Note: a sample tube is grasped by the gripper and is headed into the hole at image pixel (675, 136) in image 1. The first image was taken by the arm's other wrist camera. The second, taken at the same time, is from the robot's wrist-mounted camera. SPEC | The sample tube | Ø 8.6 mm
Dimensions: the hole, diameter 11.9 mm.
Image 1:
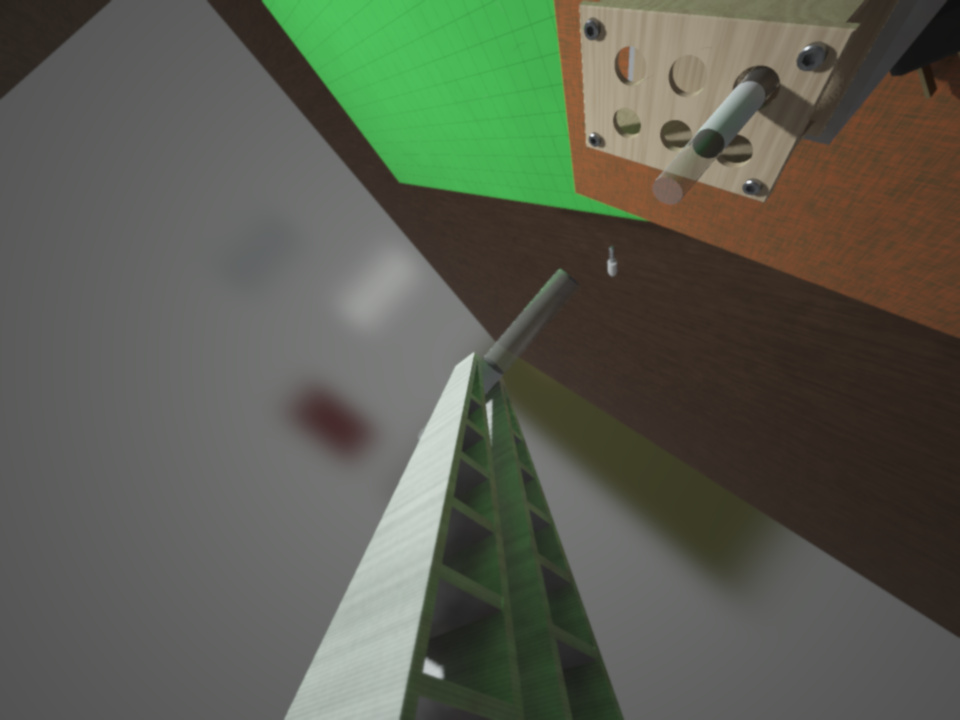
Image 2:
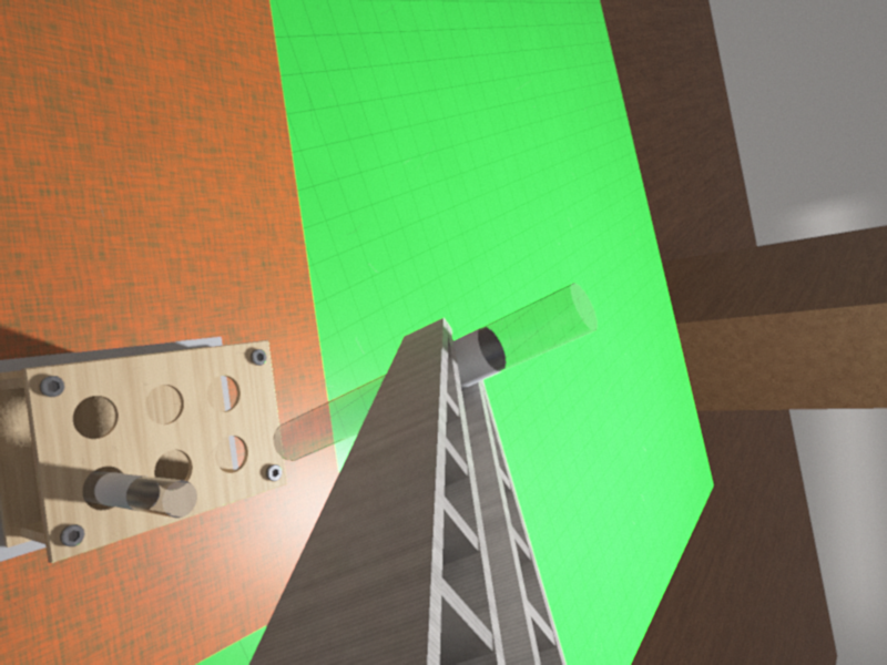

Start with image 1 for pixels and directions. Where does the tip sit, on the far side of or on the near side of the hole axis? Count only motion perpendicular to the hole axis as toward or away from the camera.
near side
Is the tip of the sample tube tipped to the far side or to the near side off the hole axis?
near side
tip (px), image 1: (570, 277)
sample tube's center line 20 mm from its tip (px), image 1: (526, 327)
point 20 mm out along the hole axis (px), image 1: (640, 176)
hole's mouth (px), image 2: (165, 404)
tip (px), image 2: (287, 443)
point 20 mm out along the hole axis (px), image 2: (200, 403)
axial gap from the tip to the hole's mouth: 69.2 mm
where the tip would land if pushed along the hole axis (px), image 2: (138, 438)
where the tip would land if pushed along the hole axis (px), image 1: (706, 119)
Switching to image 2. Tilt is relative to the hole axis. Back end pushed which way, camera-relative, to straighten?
Toward the camera.
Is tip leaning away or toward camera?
toward
